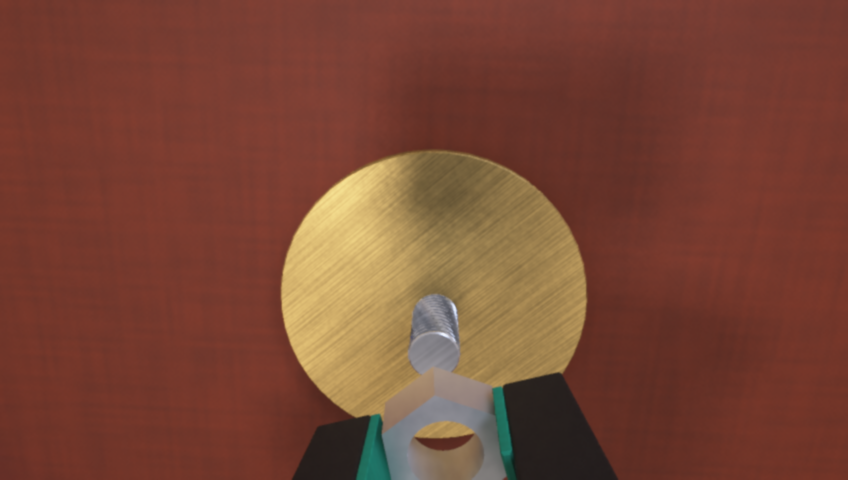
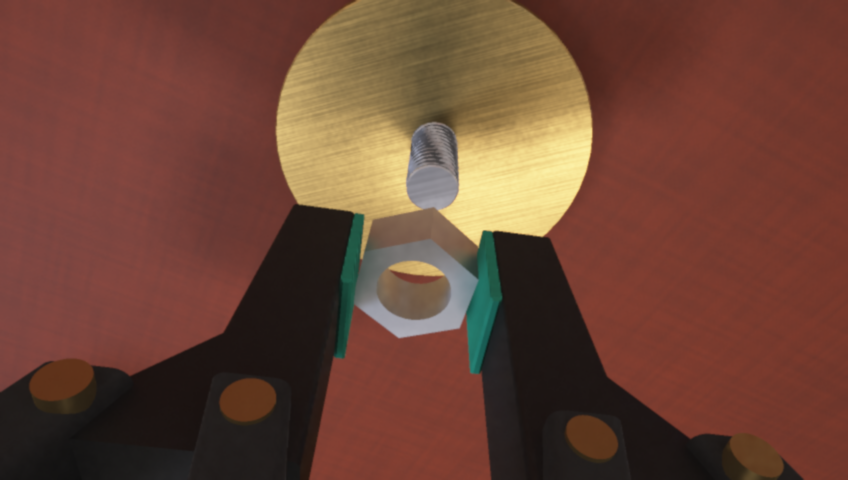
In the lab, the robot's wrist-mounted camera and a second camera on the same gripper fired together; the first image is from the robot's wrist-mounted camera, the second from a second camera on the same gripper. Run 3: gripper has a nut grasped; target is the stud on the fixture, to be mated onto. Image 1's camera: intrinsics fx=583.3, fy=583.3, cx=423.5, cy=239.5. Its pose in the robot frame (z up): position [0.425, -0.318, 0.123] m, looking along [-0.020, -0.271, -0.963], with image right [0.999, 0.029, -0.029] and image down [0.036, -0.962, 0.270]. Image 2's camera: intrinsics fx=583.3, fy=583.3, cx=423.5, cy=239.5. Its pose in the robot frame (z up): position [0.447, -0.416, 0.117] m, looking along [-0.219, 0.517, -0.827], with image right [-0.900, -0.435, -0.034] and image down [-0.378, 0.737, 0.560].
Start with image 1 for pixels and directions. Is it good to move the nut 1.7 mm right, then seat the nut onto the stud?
No. That move goes the wrong way. Shift the nut 1.7 mm left. Then guide it straight on.
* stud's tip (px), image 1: [434, 356]
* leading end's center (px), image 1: [443, 420]
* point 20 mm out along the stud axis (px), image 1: [432, 416]
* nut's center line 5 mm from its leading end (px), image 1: [444, 440]
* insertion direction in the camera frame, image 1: [0.03, -0.27, 0.96]
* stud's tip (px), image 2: [432, 189]
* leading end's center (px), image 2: [418, 256]
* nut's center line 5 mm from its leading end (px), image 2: [415, 276]
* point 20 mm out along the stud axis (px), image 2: [429, 252]
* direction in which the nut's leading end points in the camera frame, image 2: [0.07, -0.55, 0.83]
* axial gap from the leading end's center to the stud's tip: 21.6 mm
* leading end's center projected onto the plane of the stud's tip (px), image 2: [423, 187]
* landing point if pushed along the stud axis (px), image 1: [443, 354]
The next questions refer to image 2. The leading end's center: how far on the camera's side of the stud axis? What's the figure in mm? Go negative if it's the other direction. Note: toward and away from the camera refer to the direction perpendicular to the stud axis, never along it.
0.3
